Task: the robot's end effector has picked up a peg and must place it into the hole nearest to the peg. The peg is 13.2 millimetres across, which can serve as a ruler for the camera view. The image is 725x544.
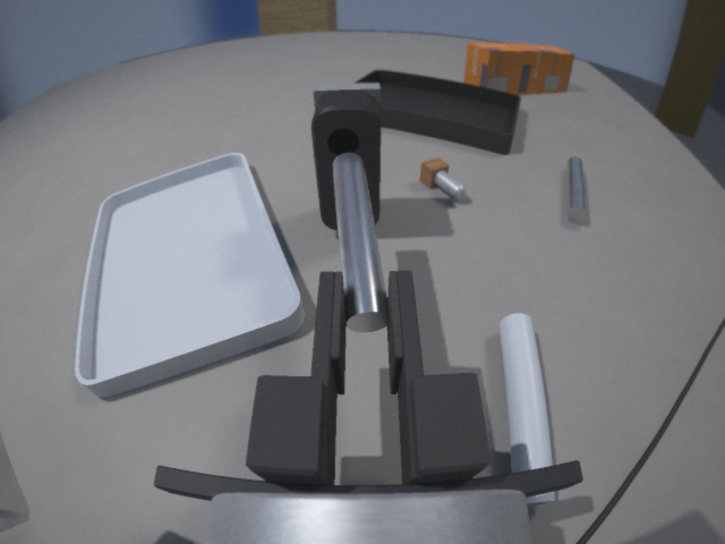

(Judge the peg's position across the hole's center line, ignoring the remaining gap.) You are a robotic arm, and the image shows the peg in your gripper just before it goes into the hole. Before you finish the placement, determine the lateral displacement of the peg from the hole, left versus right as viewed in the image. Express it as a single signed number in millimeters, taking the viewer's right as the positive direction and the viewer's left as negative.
+3 mm

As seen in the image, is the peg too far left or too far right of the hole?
Too far right

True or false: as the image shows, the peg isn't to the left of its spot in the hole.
True

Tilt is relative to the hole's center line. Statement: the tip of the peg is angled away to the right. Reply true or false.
false

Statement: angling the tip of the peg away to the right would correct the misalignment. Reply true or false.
true

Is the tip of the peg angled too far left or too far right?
Too far left

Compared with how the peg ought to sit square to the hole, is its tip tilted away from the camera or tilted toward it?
Toward it

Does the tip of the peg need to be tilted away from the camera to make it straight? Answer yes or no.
yes

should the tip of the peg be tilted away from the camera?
yes

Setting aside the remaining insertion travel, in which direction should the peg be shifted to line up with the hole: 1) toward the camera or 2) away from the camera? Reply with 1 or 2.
1

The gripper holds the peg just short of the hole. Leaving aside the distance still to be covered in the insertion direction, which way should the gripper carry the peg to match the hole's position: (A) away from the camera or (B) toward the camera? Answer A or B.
B
